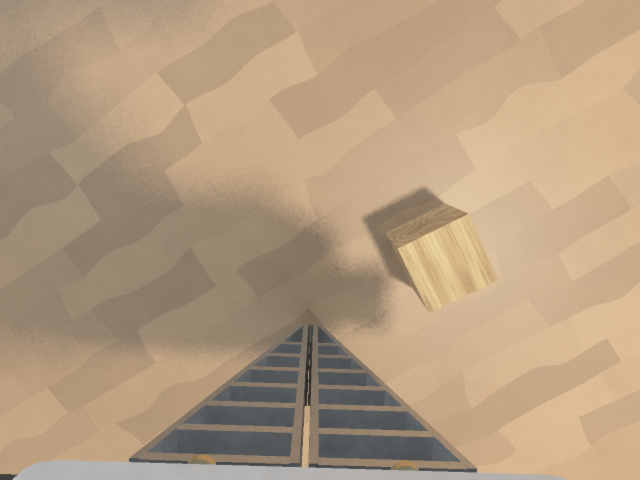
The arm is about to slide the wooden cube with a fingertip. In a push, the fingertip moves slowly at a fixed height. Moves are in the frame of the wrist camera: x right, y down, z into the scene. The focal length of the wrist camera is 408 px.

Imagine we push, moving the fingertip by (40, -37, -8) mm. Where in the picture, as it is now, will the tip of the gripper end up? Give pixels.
(423, 242)

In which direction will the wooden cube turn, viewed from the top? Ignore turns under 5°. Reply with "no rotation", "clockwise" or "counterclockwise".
clockwise

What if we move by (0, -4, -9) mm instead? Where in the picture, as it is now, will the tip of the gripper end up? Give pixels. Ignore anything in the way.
(309, 336)
